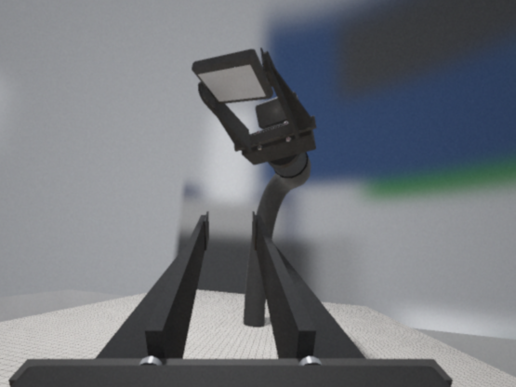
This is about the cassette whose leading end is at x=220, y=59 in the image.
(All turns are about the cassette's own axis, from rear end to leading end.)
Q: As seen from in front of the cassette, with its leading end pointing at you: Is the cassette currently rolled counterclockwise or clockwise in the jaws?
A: clockwise
